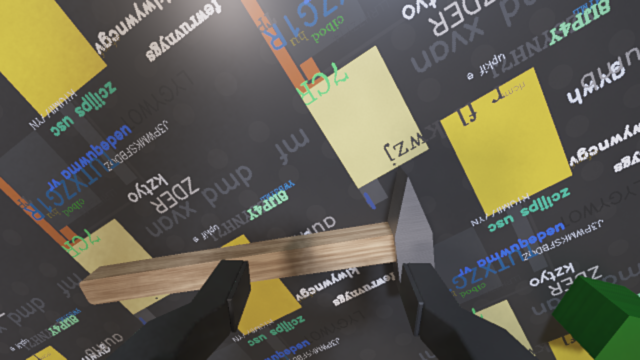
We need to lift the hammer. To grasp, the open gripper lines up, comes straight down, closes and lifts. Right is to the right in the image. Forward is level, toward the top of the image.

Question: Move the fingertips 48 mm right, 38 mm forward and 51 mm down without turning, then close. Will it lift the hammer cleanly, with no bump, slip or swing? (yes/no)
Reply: no

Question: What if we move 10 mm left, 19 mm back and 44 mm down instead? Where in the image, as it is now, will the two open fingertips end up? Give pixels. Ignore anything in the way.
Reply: [255, 252] and [362, 254]

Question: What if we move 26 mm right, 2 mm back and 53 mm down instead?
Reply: [317, 219] and [423, 221]

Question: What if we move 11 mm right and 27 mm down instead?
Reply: [286, 239] and [410, 241]

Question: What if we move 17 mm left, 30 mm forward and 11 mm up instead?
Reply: [185, 222] and [366, 225]
